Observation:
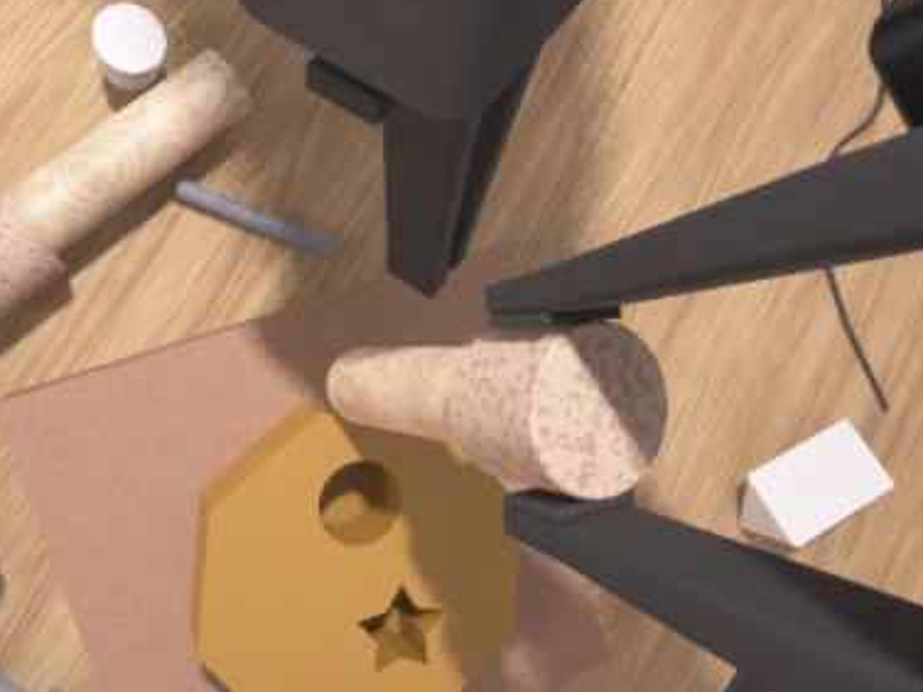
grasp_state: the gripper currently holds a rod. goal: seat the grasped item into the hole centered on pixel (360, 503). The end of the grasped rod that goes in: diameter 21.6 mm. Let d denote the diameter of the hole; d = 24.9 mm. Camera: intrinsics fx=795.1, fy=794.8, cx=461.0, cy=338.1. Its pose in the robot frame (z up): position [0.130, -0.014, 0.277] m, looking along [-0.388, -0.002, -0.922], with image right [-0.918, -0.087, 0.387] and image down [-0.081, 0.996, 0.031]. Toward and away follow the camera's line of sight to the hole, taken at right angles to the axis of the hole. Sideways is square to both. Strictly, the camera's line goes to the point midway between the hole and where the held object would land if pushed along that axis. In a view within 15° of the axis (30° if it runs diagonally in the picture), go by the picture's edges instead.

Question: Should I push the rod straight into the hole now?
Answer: No. Tilt the rod's rear end 6° down in the image and 6° closer to the camera, pivoting on its tip. Move the rod 29 mm down in the image and 19 mm farther from the camera. Then push it straight in.

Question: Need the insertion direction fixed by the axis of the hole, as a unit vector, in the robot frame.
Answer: [0.00, 0.00, -1.00]

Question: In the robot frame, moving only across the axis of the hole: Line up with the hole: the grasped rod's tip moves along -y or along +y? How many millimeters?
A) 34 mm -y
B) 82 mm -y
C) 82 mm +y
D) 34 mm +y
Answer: D

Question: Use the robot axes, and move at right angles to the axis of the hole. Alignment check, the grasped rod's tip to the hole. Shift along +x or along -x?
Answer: -x

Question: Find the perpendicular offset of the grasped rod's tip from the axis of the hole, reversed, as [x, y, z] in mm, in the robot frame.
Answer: [-3.6, 34.4, 0.0]

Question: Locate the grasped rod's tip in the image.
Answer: (363, 385)

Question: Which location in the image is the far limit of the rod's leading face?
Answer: (392, 403)

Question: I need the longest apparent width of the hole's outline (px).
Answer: 88 px

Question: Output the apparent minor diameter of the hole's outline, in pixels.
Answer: 80 px

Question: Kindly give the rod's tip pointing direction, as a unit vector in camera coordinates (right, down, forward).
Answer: [-0.51, 0.01, 0.86]

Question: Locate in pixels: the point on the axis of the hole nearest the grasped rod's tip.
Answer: (364, 506)

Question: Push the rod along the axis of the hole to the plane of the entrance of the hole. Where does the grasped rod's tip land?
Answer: (359, 383)

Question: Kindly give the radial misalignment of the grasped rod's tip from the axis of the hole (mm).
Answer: 35 mm
